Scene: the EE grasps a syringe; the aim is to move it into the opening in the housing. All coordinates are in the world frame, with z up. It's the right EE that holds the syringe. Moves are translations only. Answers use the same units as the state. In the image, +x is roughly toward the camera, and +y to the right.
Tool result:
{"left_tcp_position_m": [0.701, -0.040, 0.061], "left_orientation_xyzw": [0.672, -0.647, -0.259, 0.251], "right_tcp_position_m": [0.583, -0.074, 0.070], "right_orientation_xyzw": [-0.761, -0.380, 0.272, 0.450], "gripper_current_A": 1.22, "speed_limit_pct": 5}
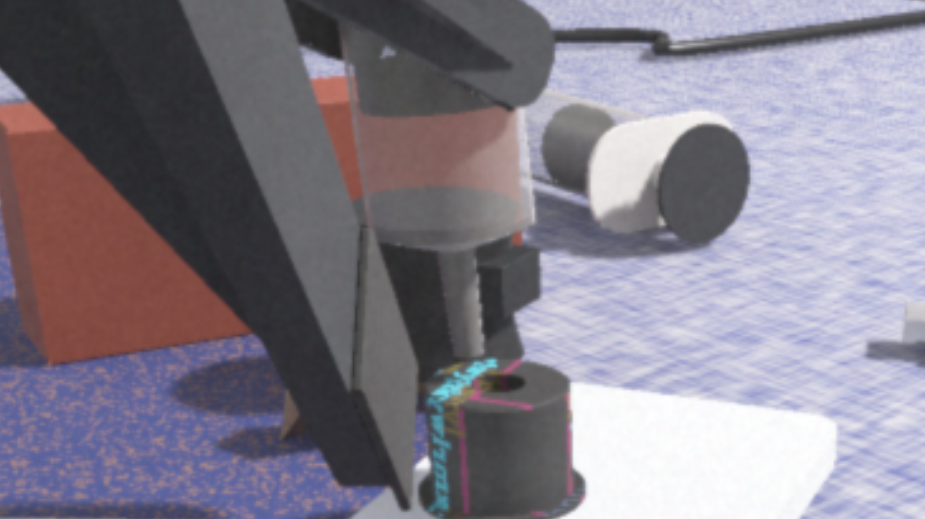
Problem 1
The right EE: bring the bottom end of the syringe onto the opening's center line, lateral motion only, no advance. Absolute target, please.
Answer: [0.585, -0.070, 0.070]
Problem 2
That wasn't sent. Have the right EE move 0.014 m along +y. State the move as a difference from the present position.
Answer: [0.000, 0.014, 0.000]
